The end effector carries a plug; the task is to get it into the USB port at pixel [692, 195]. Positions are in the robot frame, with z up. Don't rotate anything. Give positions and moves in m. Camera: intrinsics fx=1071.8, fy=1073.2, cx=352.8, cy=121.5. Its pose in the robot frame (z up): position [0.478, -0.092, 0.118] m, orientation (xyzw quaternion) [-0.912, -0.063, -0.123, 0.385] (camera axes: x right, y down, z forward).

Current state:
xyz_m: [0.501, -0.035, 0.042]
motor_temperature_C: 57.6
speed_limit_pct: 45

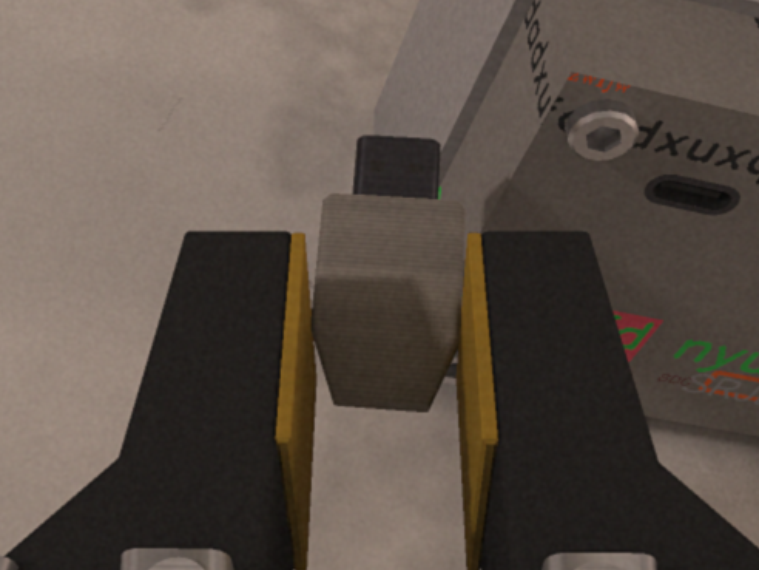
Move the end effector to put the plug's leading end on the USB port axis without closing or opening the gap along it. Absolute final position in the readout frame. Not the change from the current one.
[0.533, -0.035, 0.043]
